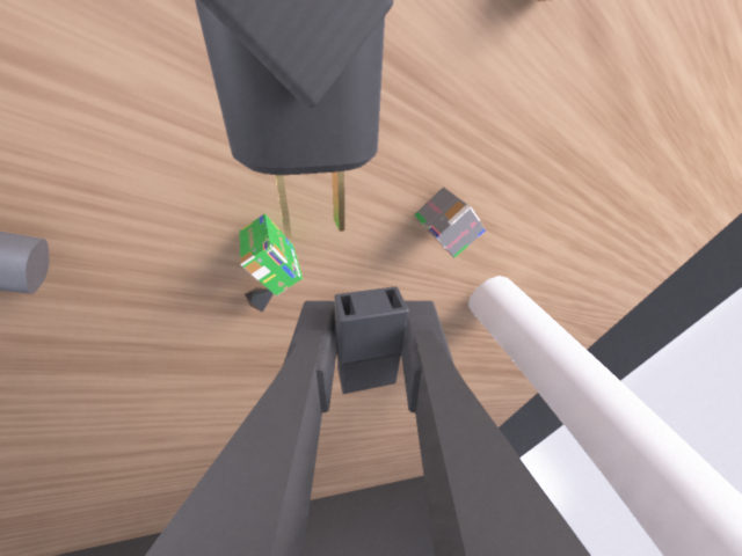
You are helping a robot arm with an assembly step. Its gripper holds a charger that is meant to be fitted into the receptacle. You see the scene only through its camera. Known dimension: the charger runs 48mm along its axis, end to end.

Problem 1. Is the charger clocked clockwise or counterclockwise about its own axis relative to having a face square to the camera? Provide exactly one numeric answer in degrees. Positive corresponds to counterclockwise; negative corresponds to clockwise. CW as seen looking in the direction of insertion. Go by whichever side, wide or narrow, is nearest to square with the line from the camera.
7

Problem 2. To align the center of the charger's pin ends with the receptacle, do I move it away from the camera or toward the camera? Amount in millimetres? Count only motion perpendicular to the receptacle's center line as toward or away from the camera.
toward, 7.4 mm

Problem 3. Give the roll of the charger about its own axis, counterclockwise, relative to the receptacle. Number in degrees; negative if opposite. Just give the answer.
3

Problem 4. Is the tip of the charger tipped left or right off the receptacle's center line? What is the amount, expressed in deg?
0°
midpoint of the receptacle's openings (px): (370, 301)
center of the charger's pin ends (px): (313, 229)
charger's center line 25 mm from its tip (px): (304, 114)
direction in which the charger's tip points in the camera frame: [-0.04, 0.77, 0.64]
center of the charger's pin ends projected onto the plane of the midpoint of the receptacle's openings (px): (318, 285)
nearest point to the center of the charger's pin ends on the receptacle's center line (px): (374, 244)
